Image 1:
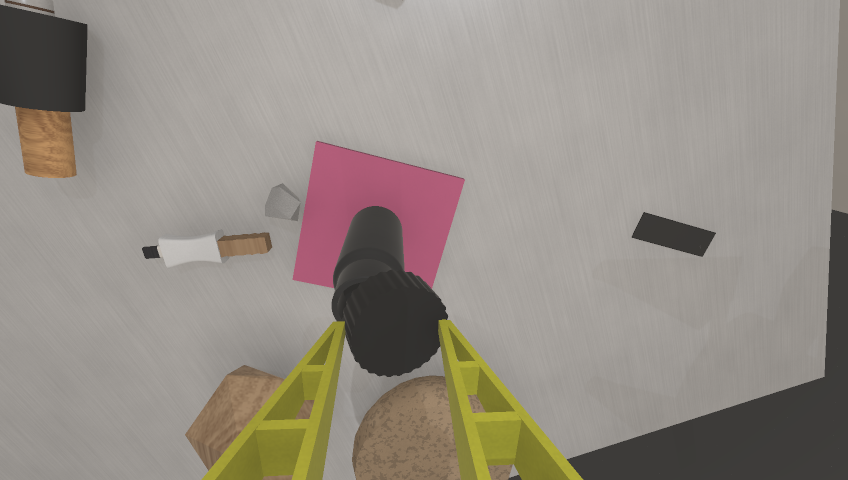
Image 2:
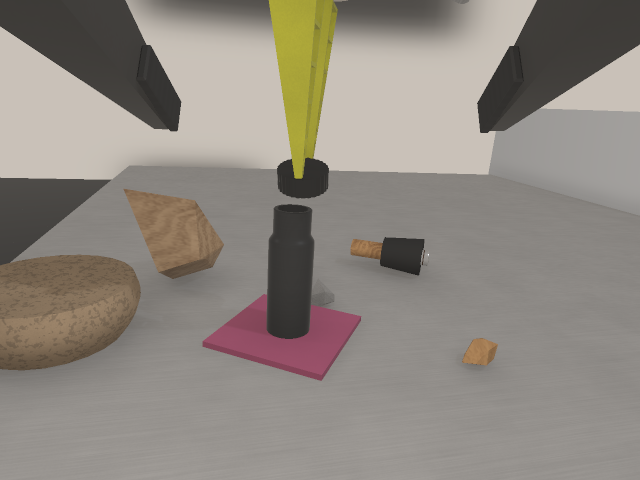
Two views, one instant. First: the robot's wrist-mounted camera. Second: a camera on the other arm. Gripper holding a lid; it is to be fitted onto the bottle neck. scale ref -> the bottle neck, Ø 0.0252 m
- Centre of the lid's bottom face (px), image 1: (389, 313)
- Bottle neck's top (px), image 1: (365, 307)
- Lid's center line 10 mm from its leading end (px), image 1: (399, 329)
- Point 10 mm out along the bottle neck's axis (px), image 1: (363, 322)
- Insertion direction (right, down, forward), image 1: [-0.07, -0.35, 0.94]
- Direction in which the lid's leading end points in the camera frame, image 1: [-0.37, -0.33, 0.87]
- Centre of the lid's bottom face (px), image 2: (303, 186)
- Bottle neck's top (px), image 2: (293, 208)
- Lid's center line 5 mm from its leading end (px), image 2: (303, 178)
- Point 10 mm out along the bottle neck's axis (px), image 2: (293, 193)
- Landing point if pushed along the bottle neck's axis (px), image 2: (301, 212)
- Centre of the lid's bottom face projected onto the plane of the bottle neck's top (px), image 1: (390, 289)
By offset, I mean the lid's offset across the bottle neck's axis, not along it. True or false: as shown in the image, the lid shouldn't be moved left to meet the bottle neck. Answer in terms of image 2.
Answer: False
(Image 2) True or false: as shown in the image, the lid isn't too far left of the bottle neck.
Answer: True
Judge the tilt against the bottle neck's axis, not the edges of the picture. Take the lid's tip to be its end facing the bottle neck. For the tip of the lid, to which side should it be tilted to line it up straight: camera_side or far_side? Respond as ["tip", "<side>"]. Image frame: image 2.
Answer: ["tip", "camera_side"]
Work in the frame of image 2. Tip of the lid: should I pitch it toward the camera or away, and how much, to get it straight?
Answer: Toward, 18°
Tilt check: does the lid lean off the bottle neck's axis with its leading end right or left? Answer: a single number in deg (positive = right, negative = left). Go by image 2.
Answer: +3
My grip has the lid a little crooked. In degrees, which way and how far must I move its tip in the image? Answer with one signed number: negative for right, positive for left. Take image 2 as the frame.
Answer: 3°
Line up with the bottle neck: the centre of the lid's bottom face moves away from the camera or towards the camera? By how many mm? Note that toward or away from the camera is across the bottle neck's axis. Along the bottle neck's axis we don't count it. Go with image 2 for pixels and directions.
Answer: Away, 10 mm
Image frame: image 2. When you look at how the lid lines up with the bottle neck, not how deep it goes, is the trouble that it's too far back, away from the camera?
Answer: No
